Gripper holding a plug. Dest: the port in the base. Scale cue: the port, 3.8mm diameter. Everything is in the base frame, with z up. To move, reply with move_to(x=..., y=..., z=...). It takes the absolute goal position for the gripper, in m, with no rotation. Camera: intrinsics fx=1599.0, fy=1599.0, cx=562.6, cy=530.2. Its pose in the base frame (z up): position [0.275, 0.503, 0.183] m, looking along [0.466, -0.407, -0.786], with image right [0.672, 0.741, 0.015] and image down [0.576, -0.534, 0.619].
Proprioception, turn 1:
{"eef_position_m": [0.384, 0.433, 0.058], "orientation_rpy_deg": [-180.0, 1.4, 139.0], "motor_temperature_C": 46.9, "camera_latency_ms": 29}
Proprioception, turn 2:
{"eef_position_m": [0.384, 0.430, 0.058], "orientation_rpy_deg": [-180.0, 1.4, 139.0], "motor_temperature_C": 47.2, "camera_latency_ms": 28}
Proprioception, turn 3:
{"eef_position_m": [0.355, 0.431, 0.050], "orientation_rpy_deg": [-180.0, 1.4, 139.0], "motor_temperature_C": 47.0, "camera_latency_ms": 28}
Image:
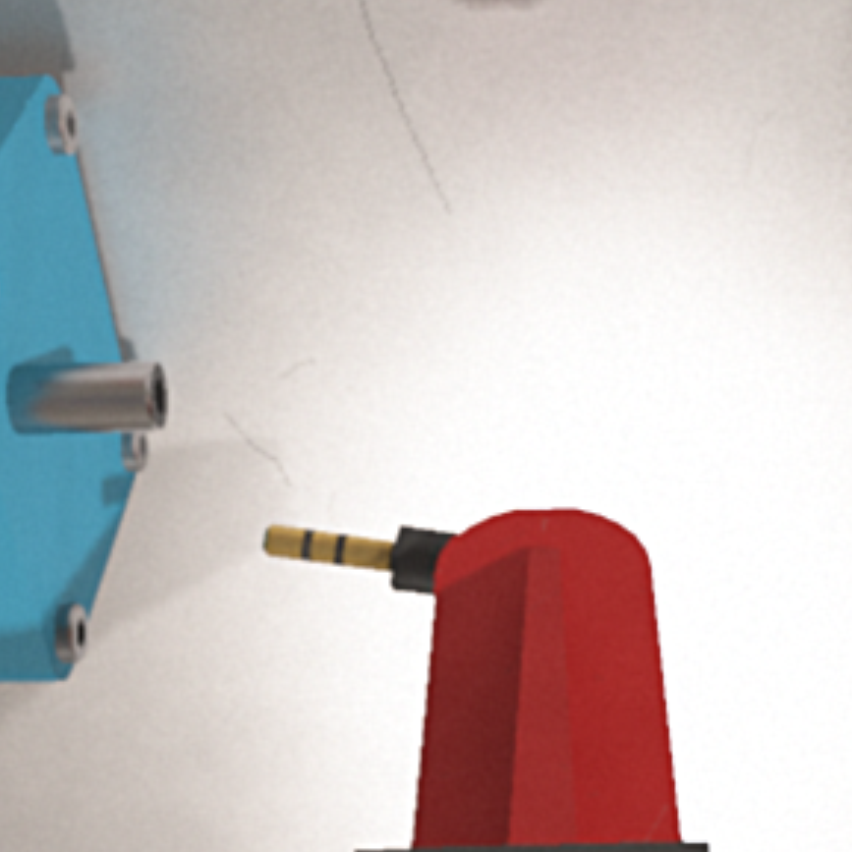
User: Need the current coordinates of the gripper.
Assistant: [0.355, 0.431, 0.050]

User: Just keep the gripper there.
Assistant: move_to(x=0.355, y=0.431, z=0.050)

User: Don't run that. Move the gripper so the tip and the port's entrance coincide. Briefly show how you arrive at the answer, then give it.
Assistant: Now at [0.355, 0.431, 0.050]
Move by [-0.016, -0.001, -0.010]
x: 0.355 - 0.016 = 0.339
y: 0.431 - 0.001 = 0.430
z: 0.050 - 0.010 = 0.040
=> move_to(x=0.339, y=0.430, z=0.040)
